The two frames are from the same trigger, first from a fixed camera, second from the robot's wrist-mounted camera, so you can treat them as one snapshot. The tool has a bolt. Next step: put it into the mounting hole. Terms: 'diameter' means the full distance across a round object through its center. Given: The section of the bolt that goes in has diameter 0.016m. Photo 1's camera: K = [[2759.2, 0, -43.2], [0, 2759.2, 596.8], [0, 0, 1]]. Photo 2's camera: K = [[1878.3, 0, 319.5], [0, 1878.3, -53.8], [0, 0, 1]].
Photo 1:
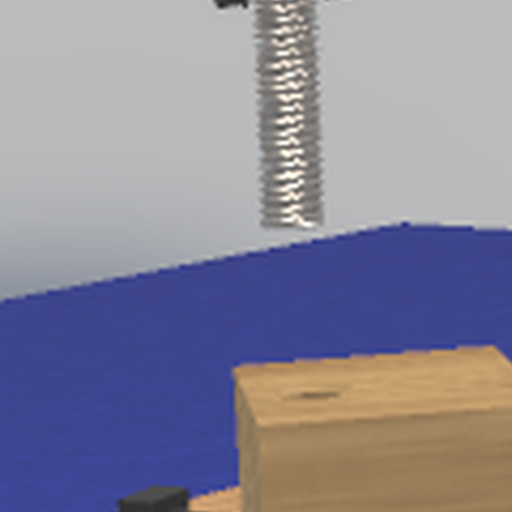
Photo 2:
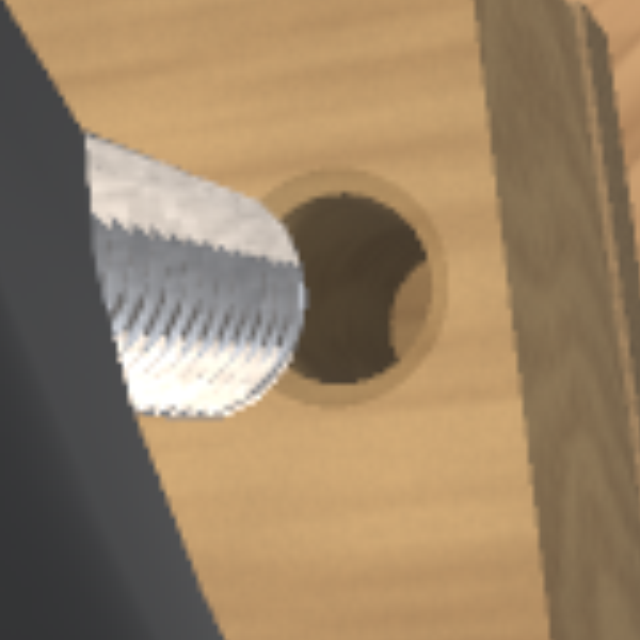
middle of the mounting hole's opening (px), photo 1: (310, 391)
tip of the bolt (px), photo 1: (292, 226)
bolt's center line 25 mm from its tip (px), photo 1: (289, 119)
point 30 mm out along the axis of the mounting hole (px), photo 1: (304, 266)
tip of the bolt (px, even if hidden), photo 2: (201, 302)
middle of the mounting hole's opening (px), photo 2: (333, 285)
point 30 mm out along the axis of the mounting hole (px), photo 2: (216, 249)
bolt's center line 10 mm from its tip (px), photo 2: (142, 287)
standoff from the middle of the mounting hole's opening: 39.0 mm
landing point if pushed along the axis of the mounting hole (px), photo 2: (358, 337)
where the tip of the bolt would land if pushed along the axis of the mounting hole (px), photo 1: (301, 388)

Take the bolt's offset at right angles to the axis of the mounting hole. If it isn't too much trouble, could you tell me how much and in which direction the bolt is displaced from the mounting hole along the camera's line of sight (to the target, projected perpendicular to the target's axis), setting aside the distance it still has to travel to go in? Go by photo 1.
4.6 mm away from the camera

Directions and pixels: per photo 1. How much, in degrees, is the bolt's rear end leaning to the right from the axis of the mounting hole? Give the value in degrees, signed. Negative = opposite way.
1

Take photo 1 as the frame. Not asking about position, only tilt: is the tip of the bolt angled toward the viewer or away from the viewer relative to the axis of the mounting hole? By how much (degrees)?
1° away
